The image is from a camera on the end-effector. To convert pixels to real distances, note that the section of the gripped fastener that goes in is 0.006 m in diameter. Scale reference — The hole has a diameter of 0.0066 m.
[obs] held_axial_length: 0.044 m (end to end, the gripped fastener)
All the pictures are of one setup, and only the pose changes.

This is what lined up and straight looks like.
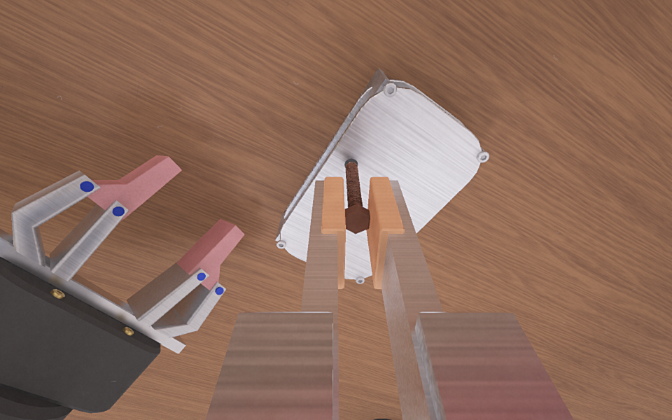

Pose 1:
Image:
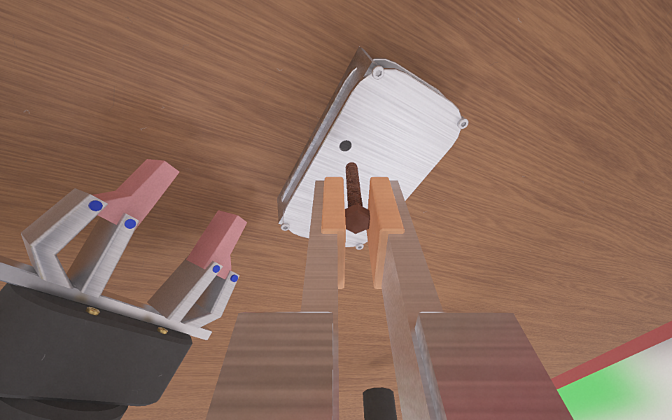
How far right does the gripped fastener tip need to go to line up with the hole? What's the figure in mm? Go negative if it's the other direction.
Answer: 1.0

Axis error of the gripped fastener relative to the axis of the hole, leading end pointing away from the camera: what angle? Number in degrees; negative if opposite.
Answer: 11

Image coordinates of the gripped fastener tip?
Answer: (351, 167)

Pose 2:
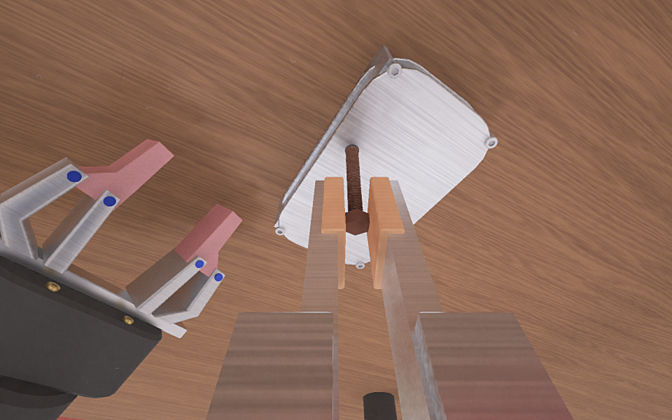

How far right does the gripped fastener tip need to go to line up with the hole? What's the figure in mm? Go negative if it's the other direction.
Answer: 0.0

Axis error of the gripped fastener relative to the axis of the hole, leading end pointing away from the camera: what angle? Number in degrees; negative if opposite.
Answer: -9

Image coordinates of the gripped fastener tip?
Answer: (351, 151)
